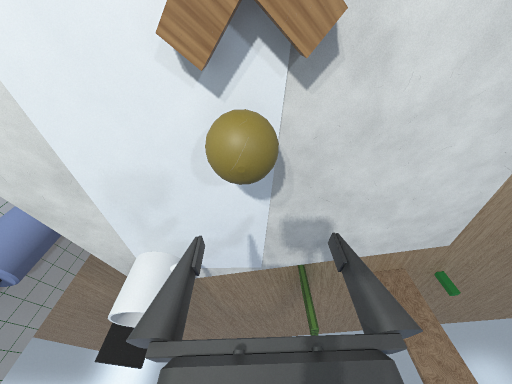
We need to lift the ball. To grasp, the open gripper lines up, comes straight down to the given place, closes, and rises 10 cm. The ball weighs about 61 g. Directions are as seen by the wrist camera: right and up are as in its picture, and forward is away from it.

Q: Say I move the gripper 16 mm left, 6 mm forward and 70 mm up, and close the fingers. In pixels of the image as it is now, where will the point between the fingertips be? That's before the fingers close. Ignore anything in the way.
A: (245, 143)

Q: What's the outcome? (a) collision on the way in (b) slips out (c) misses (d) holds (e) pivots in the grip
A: d
